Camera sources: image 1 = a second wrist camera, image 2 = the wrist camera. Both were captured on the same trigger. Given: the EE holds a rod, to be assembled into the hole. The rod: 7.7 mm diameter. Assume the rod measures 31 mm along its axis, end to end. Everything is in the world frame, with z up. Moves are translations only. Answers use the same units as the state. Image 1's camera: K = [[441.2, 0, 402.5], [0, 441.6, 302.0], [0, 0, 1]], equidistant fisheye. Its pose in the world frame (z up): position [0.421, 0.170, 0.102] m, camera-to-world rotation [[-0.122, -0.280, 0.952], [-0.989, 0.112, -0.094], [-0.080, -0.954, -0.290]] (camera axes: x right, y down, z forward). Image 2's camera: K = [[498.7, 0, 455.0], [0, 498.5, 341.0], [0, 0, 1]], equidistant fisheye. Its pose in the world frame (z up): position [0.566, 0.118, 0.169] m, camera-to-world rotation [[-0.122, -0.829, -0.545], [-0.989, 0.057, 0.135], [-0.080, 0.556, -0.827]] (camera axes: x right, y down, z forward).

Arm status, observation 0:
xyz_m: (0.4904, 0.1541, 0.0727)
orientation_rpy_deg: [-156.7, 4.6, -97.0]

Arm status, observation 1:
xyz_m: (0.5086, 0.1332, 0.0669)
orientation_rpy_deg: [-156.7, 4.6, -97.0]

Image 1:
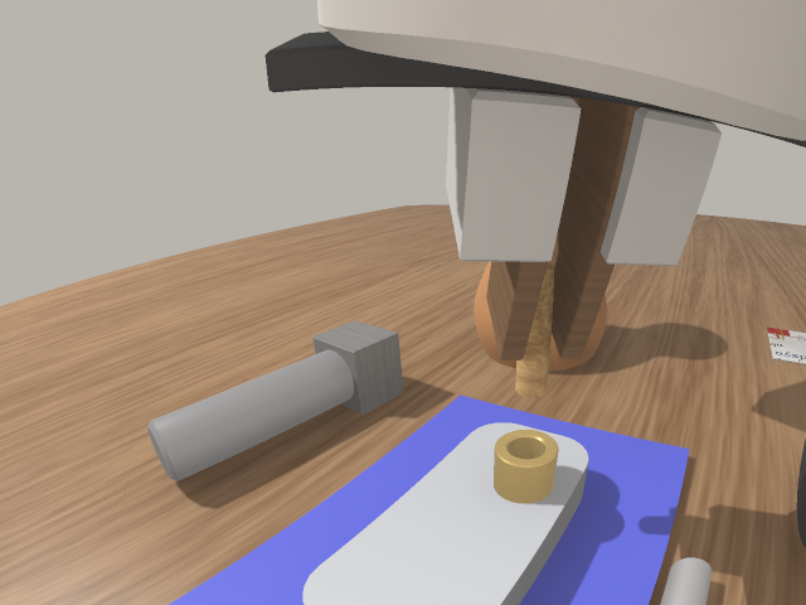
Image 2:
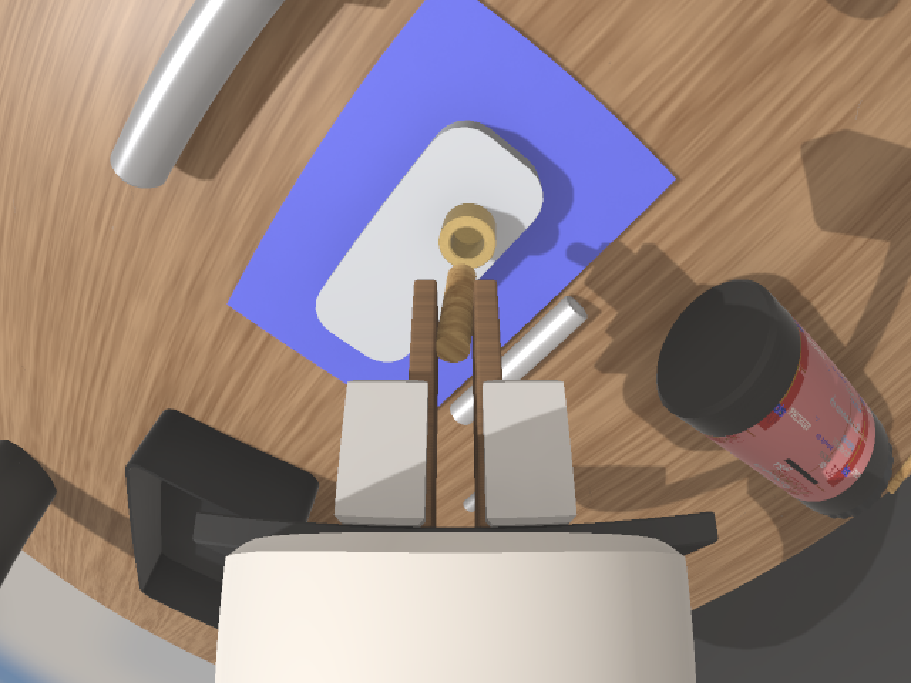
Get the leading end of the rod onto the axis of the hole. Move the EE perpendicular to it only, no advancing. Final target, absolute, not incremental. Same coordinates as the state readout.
(0.5103, 0.1328, 0.0669)
